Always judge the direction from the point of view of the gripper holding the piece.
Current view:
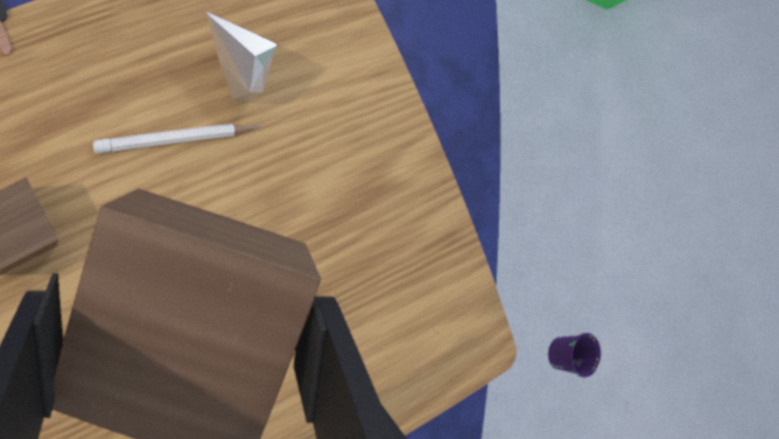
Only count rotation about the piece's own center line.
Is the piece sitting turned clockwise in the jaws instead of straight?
Yes
